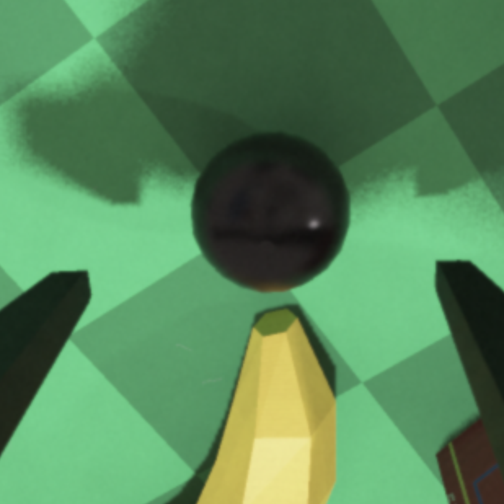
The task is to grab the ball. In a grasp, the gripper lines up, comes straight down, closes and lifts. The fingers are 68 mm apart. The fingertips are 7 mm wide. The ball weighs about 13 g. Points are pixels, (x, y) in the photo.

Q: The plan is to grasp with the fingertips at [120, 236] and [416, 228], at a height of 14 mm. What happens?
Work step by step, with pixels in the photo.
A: Way in: clear.
The fingers overlap it by 21 mm from their tips.
Width at the pads: 33 mm
Once gripped, the pads press on it about 20° from head-on.
Weight: about 13 g
Center of mass: [271, 210], 7 mm horizontally from the middle of where it's gripped
The pads can hold that.
Answer: It's held firmly, and lifts cleanly.
